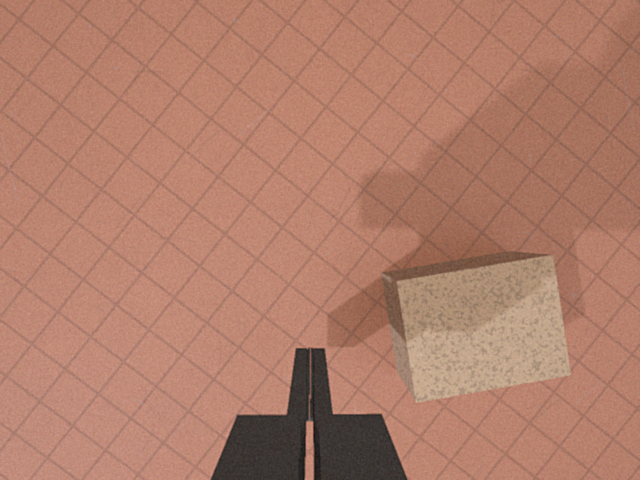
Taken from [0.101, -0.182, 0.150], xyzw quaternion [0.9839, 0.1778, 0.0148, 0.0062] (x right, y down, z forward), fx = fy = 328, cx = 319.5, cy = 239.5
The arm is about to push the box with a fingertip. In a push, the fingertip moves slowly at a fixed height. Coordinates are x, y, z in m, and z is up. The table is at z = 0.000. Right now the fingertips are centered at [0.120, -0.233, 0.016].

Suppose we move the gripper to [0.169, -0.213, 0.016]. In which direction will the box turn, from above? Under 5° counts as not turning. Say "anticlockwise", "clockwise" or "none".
anticlockwise
